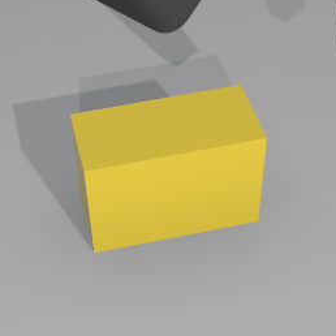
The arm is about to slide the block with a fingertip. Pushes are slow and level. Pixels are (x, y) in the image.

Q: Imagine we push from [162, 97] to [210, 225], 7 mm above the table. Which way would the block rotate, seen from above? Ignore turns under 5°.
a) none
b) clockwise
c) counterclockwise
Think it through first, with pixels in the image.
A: In the image, it goes mostly down.
The center of mass is at [166, 169]. Projected to the push's height, it's at [167, 196].
The push's line passes right of the center of mass.
Pushing down, right of the center of mass, turns it clockwise.
Answer: b
